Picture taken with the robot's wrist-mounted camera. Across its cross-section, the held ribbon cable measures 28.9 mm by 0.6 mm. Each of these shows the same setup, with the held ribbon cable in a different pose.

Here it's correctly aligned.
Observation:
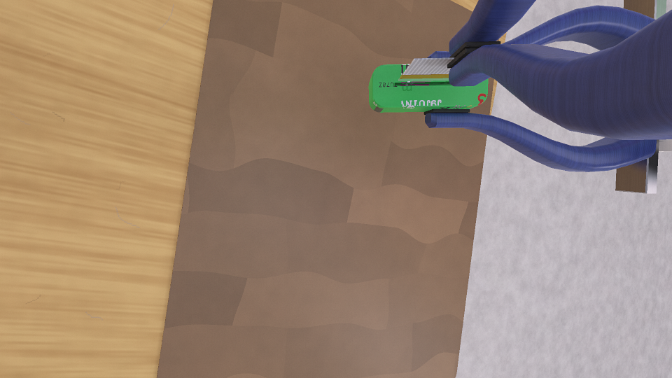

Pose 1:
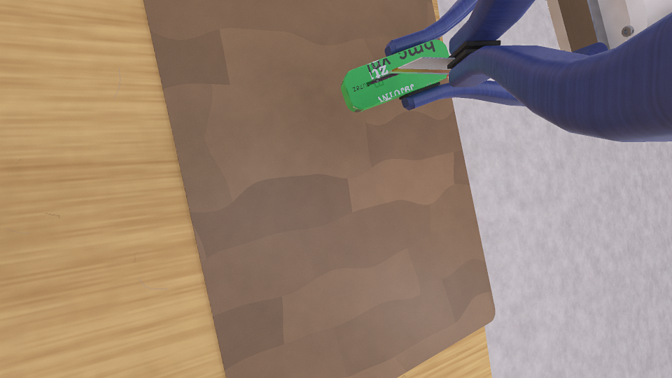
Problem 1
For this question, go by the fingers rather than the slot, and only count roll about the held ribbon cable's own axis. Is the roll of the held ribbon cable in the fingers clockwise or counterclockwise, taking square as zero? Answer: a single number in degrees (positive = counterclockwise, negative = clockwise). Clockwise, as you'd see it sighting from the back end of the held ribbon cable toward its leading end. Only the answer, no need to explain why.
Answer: 1

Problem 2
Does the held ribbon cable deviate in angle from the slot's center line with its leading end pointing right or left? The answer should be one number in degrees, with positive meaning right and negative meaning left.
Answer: -7

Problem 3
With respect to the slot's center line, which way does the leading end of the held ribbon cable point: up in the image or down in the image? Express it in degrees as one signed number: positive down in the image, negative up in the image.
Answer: -3

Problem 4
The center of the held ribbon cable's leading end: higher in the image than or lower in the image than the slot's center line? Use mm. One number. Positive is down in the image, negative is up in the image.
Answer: 3.8
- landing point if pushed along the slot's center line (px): [411, 81]

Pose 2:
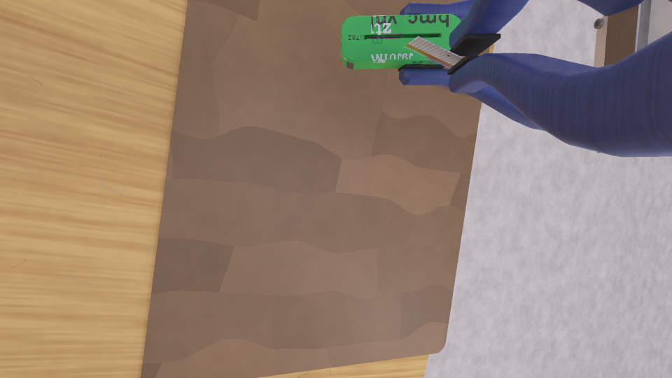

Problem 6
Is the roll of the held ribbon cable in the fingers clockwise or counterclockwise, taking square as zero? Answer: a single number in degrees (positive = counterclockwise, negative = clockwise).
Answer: -25

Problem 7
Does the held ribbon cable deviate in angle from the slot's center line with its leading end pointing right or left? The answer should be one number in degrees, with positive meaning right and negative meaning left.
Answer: 1

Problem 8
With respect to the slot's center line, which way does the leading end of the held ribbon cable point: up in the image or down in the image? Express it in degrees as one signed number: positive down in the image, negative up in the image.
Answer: -8

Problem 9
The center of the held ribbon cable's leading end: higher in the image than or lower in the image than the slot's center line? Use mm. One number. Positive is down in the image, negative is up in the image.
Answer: 10.7
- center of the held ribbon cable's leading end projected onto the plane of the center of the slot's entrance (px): [436, 64]

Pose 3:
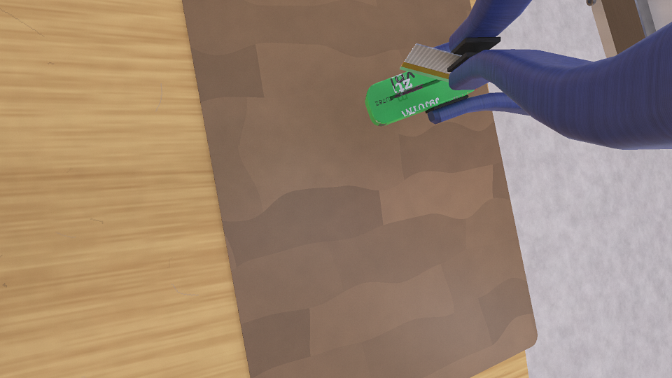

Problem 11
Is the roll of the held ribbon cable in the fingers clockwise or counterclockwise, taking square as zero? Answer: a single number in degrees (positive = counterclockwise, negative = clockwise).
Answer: -16

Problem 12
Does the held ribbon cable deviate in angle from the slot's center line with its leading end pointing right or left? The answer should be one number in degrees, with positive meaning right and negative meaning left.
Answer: -2

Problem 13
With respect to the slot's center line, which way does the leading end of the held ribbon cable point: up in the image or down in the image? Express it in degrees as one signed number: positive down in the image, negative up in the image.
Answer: 1

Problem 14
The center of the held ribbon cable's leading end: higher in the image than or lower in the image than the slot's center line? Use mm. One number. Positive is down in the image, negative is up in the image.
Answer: -0.8
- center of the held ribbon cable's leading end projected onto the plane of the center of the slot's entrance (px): [429, 83]

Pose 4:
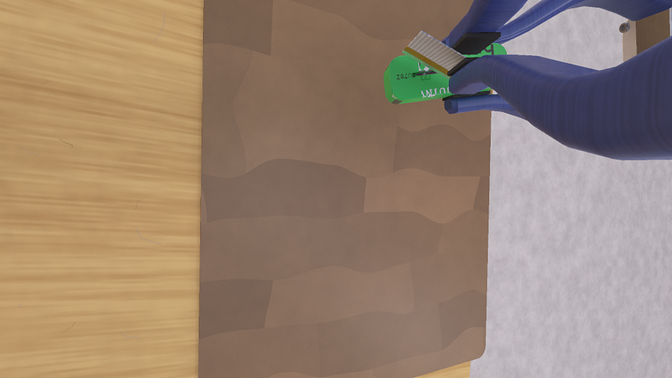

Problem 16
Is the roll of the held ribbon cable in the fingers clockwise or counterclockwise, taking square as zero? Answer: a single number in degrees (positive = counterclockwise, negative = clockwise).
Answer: -29

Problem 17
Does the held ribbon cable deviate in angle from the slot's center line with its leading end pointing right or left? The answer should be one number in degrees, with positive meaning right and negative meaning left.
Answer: -1

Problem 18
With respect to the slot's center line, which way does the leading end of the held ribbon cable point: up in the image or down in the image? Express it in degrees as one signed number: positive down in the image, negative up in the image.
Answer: -3

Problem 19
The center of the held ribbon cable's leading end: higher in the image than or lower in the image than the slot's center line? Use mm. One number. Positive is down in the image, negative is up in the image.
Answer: 1.1
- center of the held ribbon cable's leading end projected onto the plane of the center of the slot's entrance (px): [432, 72]

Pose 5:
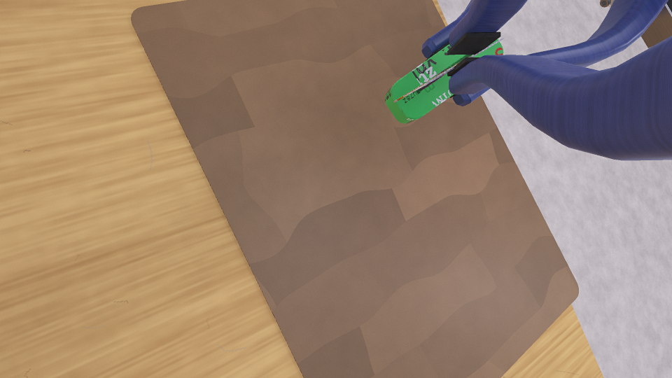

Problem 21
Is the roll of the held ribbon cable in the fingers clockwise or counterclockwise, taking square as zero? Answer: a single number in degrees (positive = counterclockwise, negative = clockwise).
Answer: 30

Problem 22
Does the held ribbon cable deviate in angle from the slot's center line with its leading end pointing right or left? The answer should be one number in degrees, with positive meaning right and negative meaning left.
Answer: -9

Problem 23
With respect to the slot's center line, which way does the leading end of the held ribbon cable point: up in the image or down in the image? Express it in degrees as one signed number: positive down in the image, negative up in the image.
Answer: 1

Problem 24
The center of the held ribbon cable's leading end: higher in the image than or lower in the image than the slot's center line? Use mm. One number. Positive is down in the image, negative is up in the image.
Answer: 6.1
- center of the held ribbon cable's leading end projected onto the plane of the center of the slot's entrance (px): [422, 85]

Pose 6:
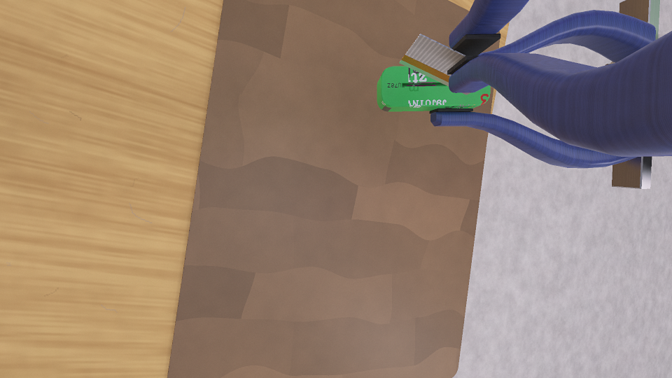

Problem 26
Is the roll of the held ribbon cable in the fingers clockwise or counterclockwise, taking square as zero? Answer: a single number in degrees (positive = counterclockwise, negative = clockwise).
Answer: -25

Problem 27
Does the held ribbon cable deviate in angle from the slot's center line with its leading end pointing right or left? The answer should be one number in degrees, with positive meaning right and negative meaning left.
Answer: -2

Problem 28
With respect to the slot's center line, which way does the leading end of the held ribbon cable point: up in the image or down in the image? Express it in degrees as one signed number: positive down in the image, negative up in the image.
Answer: 1

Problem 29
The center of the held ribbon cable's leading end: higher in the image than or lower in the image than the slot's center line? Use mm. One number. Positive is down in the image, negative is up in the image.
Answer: 1.0
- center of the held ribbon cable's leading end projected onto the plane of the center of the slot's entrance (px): [423, 86]

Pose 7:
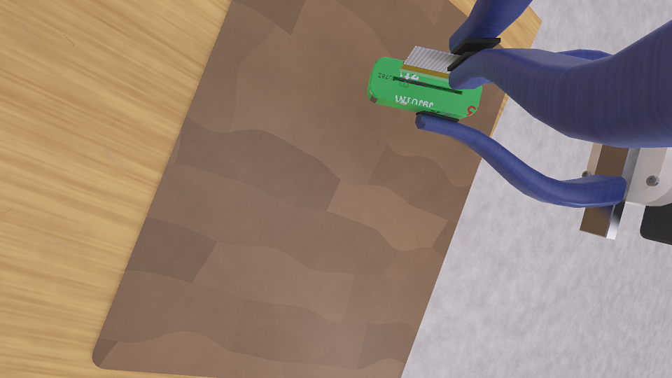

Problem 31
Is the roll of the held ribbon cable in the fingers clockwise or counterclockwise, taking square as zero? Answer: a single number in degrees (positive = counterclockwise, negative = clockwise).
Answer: -13

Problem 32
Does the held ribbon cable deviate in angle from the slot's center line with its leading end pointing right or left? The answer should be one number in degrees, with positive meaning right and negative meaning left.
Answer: 0

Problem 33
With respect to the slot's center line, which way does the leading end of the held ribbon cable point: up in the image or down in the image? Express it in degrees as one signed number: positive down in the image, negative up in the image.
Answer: 0

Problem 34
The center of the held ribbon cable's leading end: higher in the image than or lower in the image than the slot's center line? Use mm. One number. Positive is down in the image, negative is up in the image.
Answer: 0.0
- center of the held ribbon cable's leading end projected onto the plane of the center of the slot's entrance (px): [427, 85]
